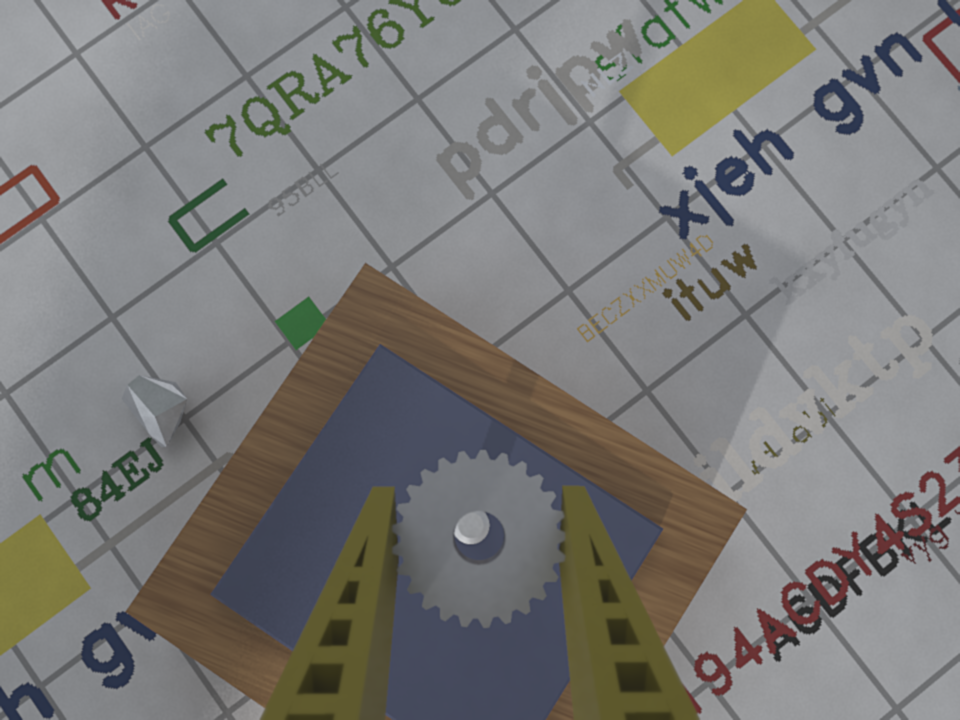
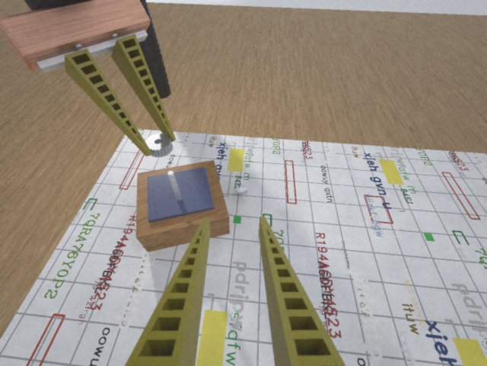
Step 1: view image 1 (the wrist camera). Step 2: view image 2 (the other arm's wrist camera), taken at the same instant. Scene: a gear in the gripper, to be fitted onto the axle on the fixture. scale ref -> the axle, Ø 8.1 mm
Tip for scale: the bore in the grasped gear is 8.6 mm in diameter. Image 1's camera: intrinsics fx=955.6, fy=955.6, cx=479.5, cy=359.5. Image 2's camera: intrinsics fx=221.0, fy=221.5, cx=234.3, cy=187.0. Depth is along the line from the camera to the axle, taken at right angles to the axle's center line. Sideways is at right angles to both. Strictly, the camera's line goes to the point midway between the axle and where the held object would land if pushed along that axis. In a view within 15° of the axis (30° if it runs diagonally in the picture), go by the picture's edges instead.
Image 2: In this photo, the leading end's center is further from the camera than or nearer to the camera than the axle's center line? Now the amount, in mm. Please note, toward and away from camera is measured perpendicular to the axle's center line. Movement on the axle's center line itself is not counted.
0.5 mm nearer
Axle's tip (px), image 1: (470, 525)
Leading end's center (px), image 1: (479, 534)
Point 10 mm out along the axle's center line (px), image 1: (470, 527)
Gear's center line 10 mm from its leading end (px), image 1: (479, 537)
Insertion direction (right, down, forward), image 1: [0.00, 0.14, 0.99]
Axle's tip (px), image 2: (170, 172)
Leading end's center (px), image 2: (160, 149)
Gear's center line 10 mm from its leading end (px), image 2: (158, 142)
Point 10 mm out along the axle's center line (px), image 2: (168, 167)
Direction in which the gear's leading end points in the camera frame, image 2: [-0.01, 0.61, 0.79]
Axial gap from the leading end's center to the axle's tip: 42.0 mm
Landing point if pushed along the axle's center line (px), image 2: (169, 173)
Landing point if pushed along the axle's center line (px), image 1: (478, 526)
